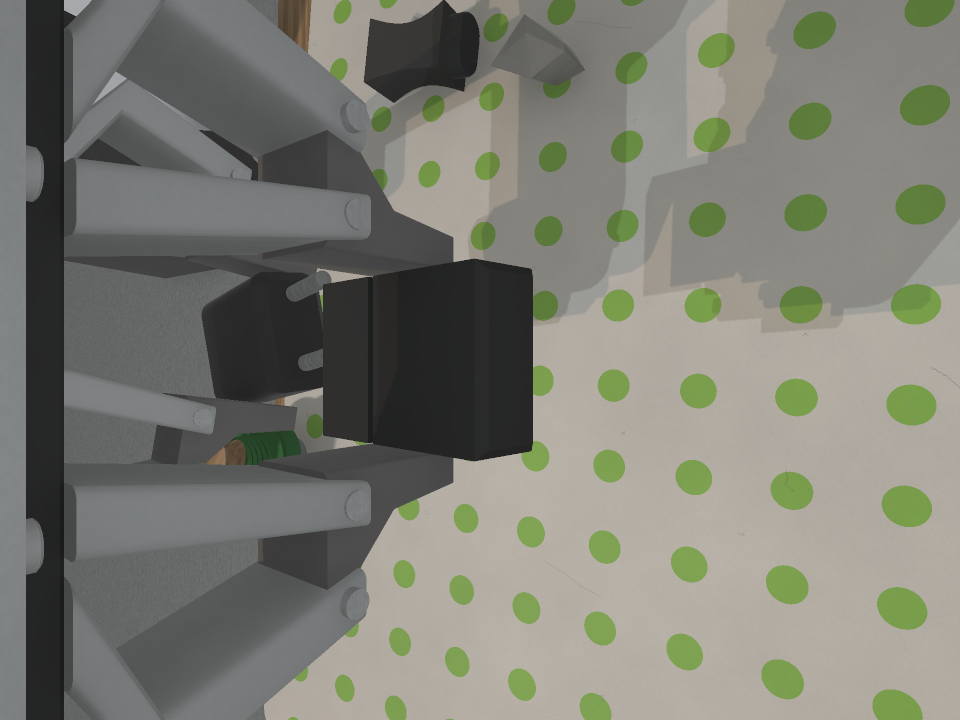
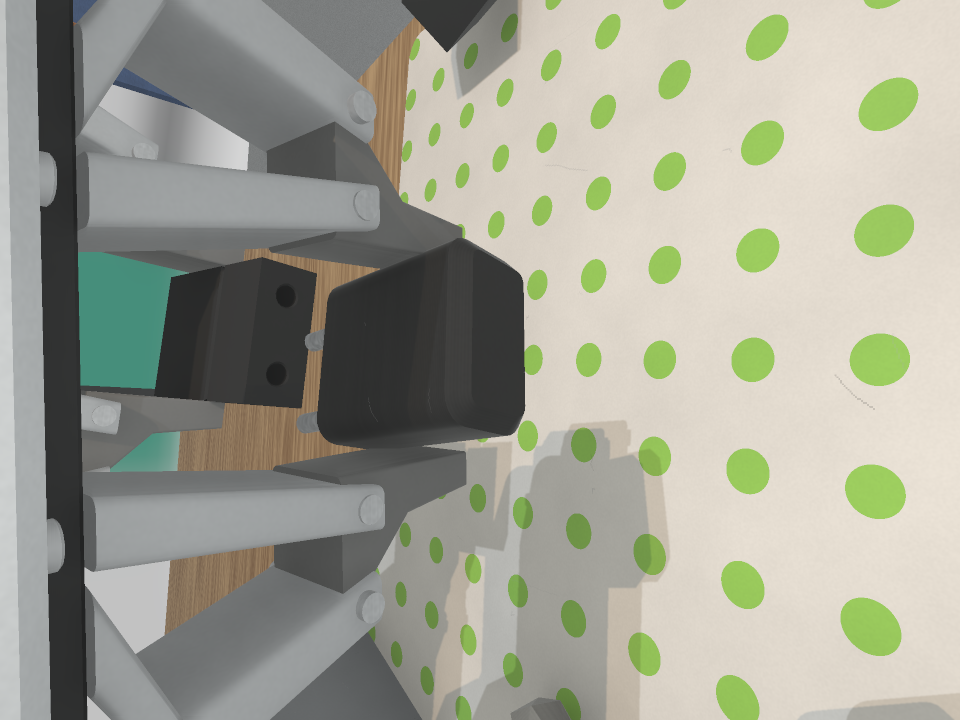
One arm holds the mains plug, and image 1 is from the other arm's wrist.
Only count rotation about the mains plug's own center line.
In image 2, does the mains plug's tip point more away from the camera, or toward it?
away

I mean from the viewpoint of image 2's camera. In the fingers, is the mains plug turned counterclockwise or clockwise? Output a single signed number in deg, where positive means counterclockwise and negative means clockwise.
-14.3

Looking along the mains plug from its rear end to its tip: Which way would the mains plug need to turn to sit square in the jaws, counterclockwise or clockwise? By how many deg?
counterclockwise, 14.3°

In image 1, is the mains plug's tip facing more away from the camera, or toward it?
toward
